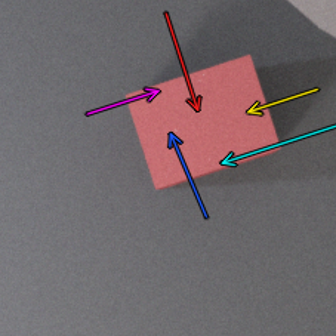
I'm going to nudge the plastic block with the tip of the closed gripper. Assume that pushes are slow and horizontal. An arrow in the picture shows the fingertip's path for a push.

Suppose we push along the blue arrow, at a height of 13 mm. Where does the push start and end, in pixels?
From (206, 217) to (170, 133)

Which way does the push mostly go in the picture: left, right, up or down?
up

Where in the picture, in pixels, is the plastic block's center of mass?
(202, 125)

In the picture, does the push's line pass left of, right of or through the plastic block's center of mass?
Left of it

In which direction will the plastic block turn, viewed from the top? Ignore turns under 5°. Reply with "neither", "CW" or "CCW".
CW
